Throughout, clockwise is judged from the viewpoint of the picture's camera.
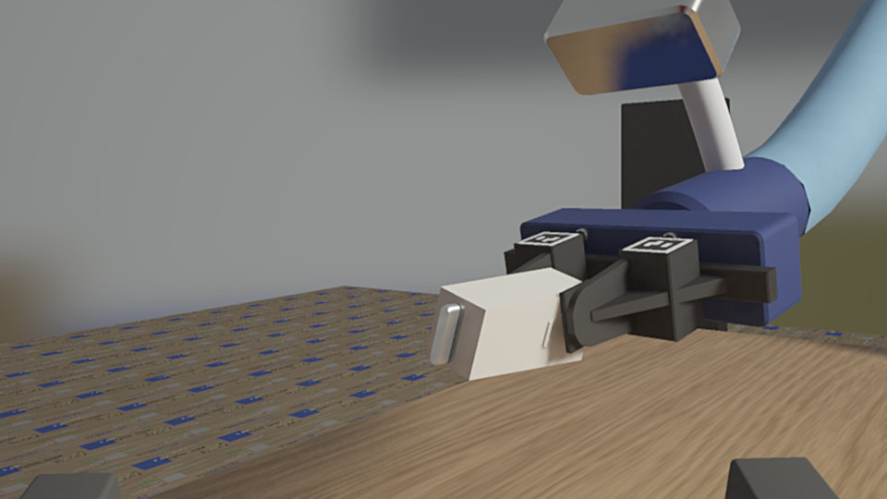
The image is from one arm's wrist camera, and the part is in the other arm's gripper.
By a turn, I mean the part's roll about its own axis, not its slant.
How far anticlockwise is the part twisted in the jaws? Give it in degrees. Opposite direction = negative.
-16
